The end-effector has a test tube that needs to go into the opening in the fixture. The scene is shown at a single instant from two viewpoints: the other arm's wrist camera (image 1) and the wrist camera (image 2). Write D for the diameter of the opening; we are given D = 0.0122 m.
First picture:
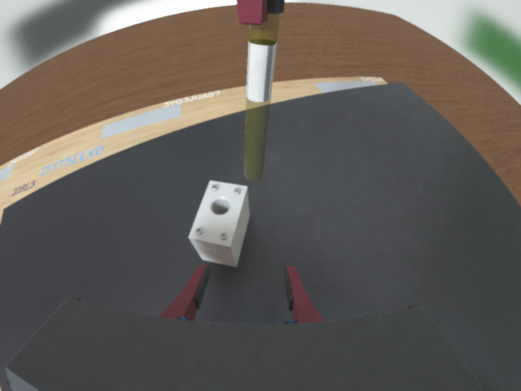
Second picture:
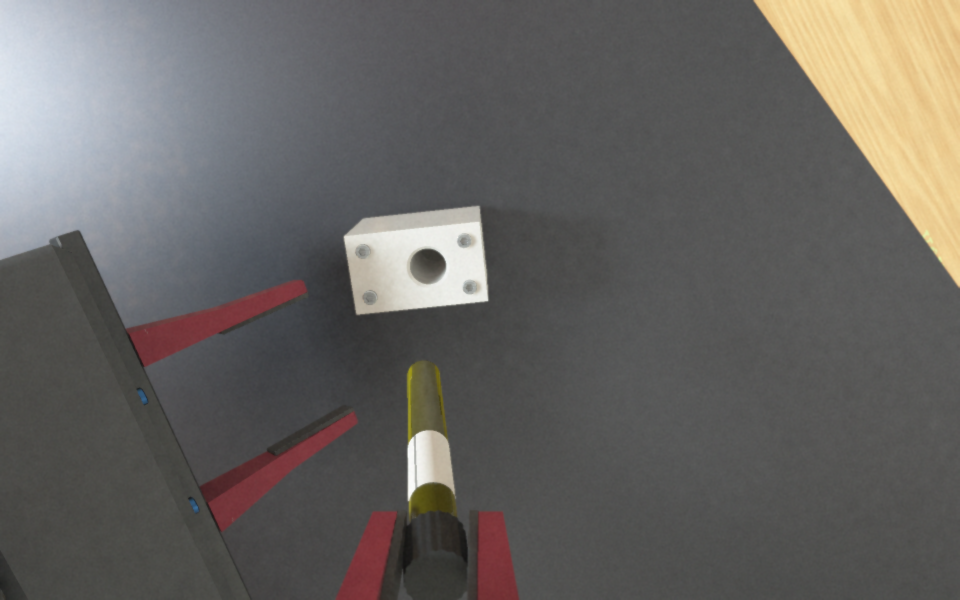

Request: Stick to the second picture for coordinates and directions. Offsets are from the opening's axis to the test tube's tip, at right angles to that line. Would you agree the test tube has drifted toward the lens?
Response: No
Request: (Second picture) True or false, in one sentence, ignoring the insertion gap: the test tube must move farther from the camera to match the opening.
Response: False, it must not move farther from the camera.
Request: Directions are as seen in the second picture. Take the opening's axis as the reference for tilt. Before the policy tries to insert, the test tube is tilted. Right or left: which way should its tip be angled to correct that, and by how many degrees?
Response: Right, 6 degrees
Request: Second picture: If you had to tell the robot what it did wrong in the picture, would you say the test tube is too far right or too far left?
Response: I'd say it's too far right.
